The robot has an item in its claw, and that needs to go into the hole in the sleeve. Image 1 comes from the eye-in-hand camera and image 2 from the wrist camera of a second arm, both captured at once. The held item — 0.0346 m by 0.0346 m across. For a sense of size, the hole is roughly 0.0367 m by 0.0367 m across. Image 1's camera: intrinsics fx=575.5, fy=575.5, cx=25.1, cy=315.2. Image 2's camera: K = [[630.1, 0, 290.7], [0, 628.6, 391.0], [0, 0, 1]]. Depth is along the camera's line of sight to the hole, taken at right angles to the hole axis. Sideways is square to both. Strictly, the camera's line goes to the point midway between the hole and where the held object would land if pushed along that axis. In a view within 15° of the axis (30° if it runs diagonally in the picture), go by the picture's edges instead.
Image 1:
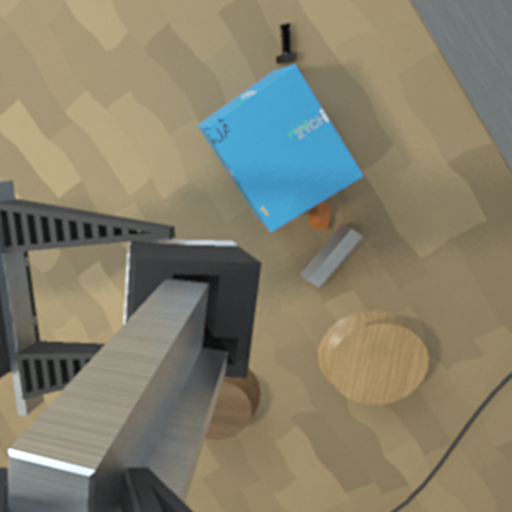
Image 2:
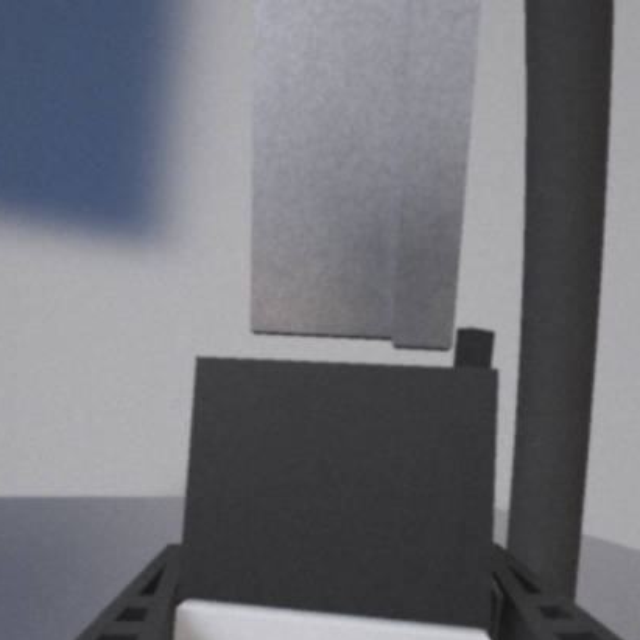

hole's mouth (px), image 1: [192, 319]
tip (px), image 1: [182, 324]
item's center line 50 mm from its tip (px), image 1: [154, 371]
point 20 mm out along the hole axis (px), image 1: [201, 335]
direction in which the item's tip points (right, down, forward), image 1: [0.41, -0.27, 0.87]
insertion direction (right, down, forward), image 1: [0.12, -0.29, 0.95]
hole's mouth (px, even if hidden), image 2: [350, 379]
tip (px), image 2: [349, 334]
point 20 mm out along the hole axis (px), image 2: [355, 278]
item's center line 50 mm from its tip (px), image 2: [363, 40]
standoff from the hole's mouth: 8.0 mm
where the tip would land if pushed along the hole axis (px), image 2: [347, 376]
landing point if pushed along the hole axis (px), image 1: [180, 318]
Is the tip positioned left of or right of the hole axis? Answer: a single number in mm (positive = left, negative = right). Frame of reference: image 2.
0.5
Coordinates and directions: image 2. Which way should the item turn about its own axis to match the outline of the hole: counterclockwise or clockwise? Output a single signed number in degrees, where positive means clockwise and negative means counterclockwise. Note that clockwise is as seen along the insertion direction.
-0.5
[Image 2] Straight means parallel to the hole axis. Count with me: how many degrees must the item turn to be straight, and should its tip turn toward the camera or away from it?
17.7 degrees, toward the camera.
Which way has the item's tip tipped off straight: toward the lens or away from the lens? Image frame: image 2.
Away from the lens, by 17.7°.
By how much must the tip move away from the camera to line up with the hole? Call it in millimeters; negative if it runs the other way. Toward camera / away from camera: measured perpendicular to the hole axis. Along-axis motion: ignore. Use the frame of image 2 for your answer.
4.8
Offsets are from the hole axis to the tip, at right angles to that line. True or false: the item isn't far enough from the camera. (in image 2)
True
